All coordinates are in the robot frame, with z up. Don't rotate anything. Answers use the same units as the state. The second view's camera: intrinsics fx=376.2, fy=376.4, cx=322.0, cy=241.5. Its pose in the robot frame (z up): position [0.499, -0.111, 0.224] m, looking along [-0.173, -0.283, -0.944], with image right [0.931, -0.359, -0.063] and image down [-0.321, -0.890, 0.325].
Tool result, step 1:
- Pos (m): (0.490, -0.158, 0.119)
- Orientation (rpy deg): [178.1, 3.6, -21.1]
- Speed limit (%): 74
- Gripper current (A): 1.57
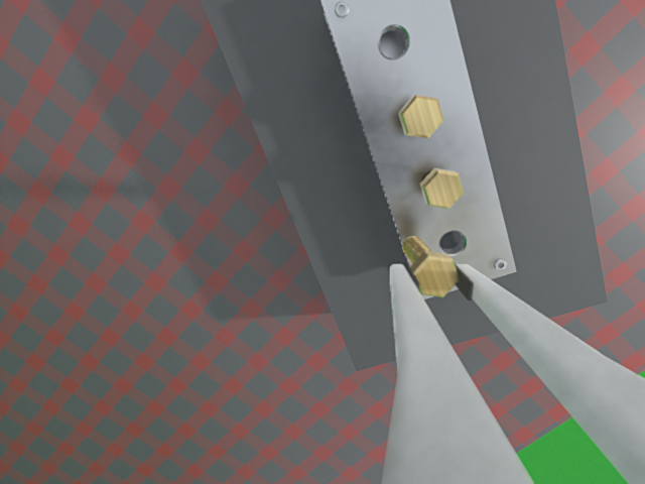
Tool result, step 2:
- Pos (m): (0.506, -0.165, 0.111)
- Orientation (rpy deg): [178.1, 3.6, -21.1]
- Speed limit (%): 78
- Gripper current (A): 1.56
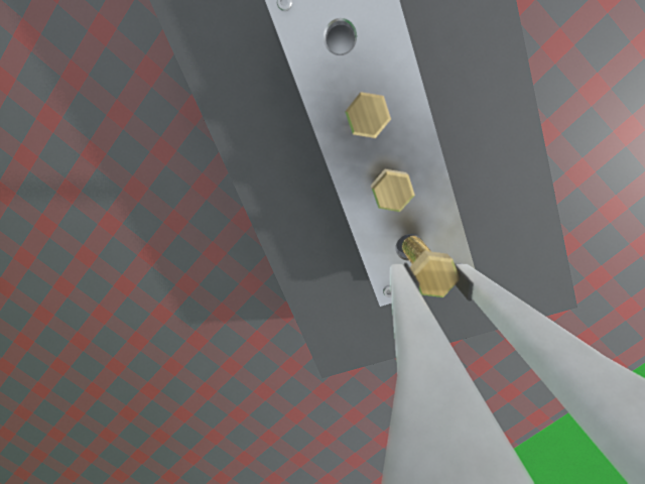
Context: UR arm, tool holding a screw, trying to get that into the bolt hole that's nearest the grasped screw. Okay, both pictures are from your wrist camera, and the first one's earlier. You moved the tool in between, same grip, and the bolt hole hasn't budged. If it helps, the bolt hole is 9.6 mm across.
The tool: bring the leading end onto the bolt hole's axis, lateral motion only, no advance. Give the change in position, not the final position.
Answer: (-0.001, -0.001, 0.000)

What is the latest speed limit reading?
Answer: 78%

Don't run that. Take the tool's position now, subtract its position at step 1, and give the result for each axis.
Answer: (0.016, -0.007, -0.008)
